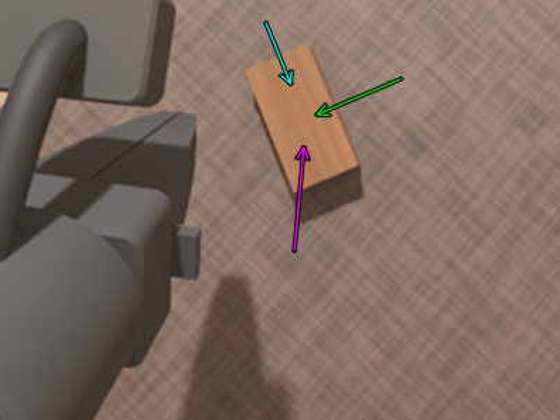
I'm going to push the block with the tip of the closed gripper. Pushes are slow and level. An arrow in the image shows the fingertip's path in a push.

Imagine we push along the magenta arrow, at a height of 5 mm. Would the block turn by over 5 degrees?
No
